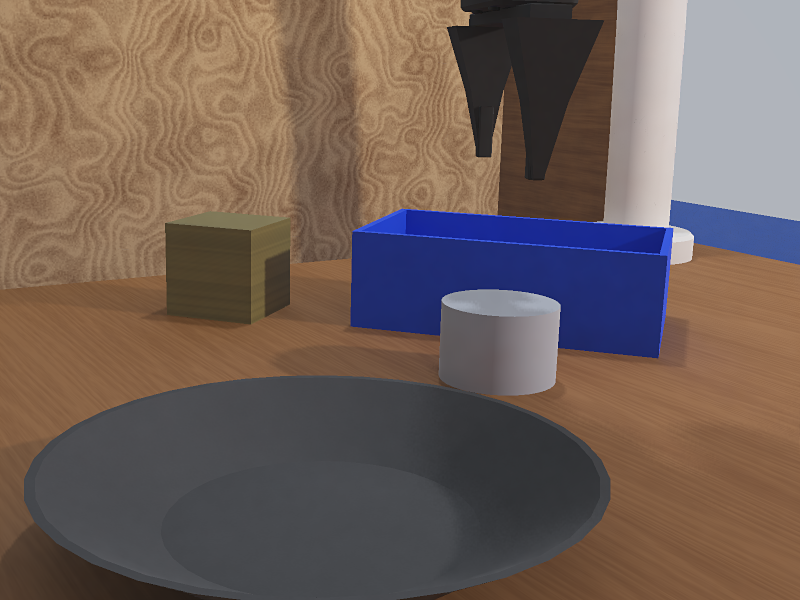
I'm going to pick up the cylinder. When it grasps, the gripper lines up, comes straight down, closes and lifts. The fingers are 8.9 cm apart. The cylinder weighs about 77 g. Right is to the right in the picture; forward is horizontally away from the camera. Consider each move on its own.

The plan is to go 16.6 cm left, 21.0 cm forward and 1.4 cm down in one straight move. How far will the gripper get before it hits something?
All the way

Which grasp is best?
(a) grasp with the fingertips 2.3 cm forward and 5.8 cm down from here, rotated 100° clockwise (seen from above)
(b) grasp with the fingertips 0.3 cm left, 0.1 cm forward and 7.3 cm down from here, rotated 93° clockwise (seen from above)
(b)

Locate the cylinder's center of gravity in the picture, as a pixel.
[498, 340]

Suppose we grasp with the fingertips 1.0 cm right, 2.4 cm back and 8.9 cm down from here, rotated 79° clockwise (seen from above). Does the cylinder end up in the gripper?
No.

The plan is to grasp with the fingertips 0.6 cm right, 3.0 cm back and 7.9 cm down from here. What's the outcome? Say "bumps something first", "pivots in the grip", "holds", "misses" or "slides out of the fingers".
bumps something first

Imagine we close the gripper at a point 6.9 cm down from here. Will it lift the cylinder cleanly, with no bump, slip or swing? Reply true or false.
true
